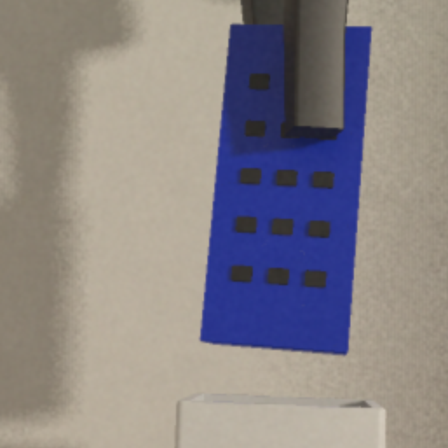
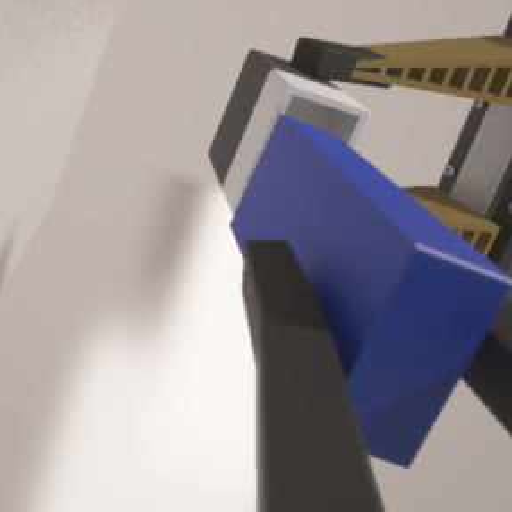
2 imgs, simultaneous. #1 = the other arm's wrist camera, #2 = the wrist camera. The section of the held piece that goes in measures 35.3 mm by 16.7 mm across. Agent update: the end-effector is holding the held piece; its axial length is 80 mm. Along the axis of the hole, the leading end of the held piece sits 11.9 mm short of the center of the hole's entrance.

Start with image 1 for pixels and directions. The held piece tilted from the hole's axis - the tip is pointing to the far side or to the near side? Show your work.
If it were straight, the held piece would be seen about 90° from end-on
It's seen about 92° from end-on
Its back end leans 92 - 90 = 2° to the far side, so its tip points to the near side
Final answer: Near side
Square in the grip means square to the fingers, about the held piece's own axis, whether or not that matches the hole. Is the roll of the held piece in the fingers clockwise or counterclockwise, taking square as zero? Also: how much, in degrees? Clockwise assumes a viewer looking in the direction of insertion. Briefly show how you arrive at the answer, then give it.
Across its tip, its midline runs from [207, 343] to [345, 355]
Square in the fingers, that would run from [207, 342] to [340, 355]
So it's rolled about 21° clockwise
Final answer: Clockwise, 21 deg
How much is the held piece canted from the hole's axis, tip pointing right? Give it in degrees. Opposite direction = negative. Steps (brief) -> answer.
Tip at [275, 349]
50 mm back along its center line: [292, 153]
If it were straight, that would be at [281, 151]
The difference has a component of 10.6 px right
At about 3.92 px/mm, that's 10.6 / 3.92 = 2.7 mm
Its back end leans asin(2.7 / 50) = 3° that way, so its tip points left
Final answer: -3
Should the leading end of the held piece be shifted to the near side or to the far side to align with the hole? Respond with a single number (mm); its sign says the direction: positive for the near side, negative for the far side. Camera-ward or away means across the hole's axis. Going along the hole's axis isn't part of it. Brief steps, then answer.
Image 1: tip at [275, 349], hole at [281, 400]
Image 2: tip at [280, 180], hole at [300, 166]
Let g be the gap along the axis, d the offset away from image 1's camera, and s the offset to the right in image 1
s ≈ -1.8 mm
In image 1 it looks 12.5 mm out along the axis: 1.0 g + 0.08 d = 12.5
In image 2 it looks 0.1 mm out along the axis: 0.46 g - 0.72 d - 0.52 s = 0.1
Solving: g = 11.8 mm, d = 8.7 mm
Final answer: +8.7
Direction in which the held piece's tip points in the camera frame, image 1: [-0.09, 0.99, -0.10]
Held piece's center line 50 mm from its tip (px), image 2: [343, 266]
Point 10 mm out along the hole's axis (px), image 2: [310, 179]
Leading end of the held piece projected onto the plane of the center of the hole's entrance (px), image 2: [270, 164]
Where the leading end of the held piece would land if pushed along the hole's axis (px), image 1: [274, 397]
